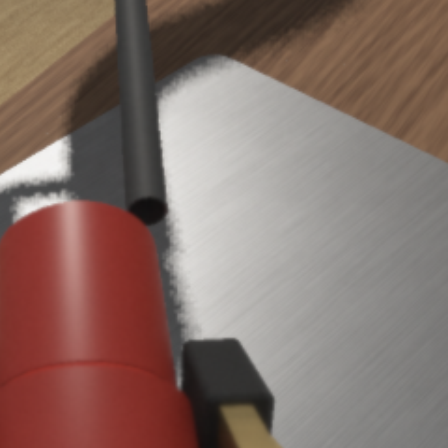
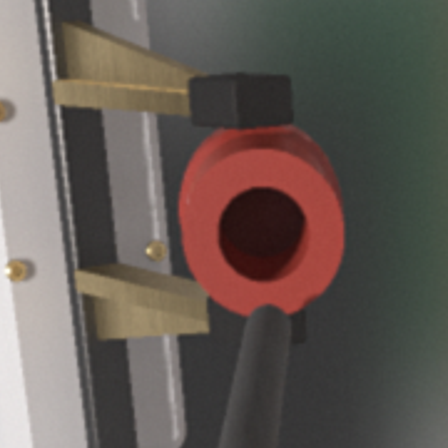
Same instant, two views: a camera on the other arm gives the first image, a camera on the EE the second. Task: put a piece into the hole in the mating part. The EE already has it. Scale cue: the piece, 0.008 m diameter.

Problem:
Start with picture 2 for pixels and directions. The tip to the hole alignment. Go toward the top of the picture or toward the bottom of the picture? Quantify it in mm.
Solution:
Up, 14.0 mm
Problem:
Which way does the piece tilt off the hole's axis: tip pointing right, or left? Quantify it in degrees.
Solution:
Right, 3°
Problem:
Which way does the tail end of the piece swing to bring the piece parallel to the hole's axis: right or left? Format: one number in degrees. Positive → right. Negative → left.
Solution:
+3
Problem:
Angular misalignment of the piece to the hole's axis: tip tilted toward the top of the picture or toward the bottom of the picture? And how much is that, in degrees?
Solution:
Up, 2°
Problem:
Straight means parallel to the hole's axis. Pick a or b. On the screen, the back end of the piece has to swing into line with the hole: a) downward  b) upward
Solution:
b
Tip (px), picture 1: (146, 211)
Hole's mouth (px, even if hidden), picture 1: (75, 262)
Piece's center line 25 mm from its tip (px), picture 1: (140, 125)
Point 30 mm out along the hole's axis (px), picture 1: (70, 156)
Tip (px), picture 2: (268, 326)
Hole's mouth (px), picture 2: (263, 234)
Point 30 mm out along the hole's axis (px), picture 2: (265, 260)
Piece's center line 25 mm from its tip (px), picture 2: (262, 362)
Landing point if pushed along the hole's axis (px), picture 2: (267, 314)
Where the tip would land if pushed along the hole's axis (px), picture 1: (153, 257)
